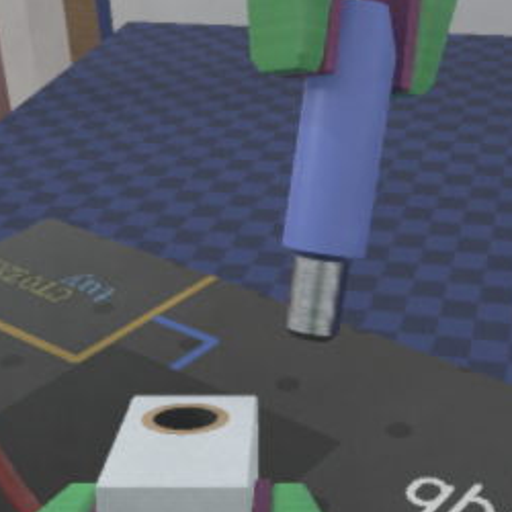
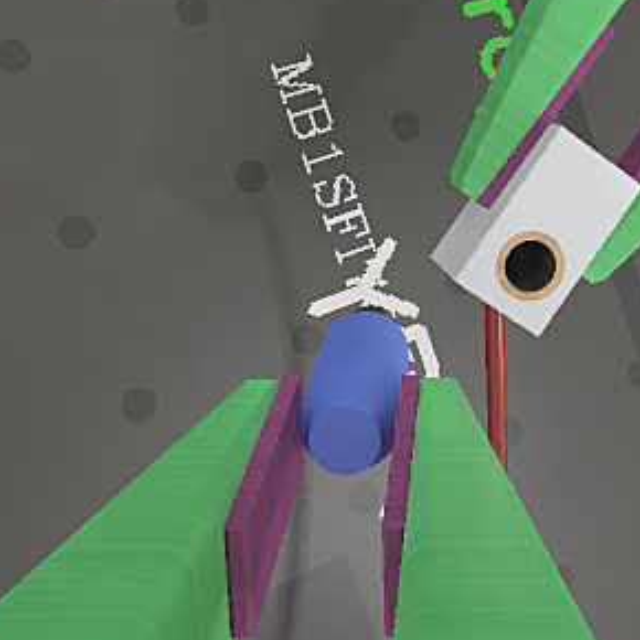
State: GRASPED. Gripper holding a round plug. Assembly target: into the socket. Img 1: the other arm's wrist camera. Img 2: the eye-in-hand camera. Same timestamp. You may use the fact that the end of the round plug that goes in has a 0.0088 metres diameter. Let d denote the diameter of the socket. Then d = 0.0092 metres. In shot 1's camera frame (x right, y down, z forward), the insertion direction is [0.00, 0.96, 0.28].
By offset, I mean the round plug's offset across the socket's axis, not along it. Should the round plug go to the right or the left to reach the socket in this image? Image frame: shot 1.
The left
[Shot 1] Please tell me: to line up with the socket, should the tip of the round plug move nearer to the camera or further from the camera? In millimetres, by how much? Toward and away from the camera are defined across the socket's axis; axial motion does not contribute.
nearer, 22.4 mm
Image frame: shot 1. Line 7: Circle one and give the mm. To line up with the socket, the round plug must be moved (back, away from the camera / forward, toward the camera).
Forward, toward the camera, 22.4 mm
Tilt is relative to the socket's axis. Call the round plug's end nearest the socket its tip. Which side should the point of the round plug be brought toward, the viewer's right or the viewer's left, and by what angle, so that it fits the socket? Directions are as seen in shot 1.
The viewer's right, 9°
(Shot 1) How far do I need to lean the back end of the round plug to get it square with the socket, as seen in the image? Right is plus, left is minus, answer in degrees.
-9°
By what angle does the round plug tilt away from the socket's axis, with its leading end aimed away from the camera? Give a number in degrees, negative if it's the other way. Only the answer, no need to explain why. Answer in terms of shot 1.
-6
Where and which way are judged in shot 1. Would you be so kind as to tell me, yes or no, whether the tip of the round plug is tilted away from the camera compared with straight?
No
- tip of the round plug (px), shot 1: (310, 337)
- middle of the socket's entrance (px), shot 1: (185, 418)
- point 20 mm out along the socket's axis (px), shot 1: (181, 278)
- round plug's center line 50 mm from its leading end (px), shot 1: (358, 15)
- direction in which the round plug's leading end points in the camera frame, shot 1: [-0.14, 0.98, 0.16]
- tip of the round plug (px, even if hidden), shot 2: (371, 329)
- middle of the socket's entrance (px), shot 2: (530, 266)
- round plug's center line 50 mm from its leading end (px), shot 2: (345, 436)
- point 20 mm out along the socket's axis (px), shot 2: (563, 290)
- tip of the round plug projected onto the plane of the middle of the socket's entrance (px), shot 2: (368, 322)
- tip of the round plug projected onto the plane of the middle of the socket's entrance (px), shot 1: (310, 367)
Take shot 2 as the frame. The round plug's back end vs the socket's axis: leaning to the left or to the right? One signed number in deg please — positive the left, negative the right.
11
